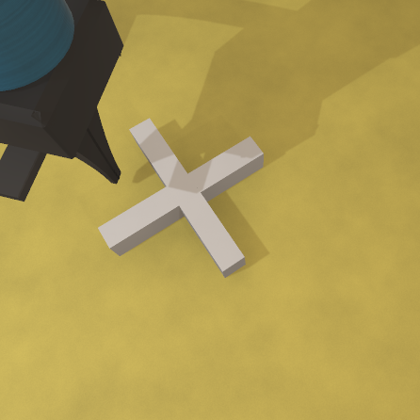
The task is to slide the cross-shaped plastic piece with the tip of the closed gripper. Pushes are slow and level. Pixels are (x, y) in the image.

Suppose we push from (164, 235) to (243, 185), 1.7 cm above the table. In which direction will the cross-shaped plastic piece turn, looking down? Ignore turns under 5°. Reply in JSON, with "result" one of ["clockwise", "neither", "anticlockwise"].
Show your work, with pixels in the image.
In the image, it goes mostly right.
The center of mass is at (186, 195).
The push's line passes below the center of mass.
Pushing right, below the center of mass, turns it counterclockwise.
Answer: {"result": "anticlockwise"}
